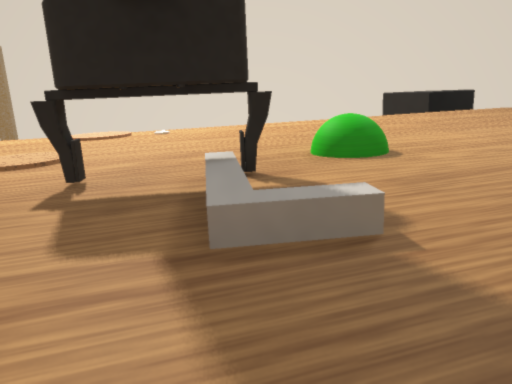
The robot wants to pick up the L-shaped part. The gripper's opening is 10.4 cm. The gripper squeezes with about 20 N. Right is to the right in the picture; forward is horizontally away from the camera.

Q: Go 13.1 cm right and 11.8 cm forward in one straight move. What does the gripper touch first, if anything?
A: The dome
